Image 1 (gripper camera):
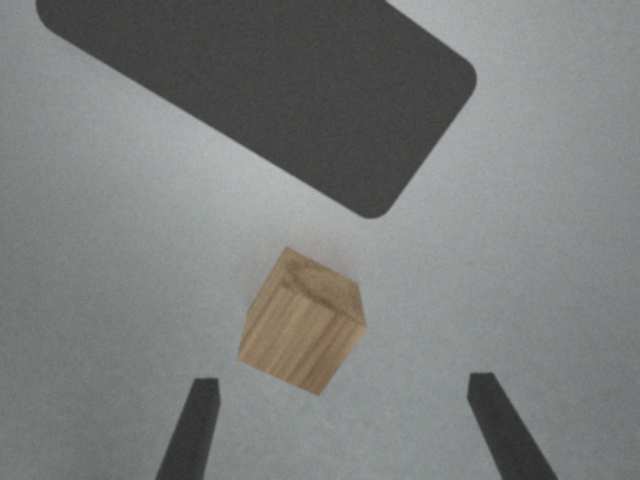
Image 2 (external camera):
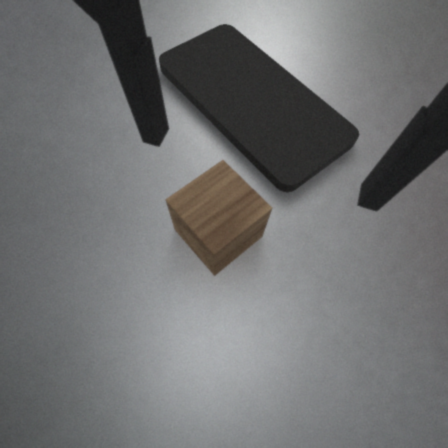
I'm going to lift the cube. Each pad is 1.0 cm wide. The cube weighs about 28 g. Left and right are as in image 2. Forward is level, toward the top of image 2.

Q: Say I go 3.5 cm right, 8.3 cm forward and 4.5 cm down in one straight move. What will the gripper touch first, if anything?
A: Nothing
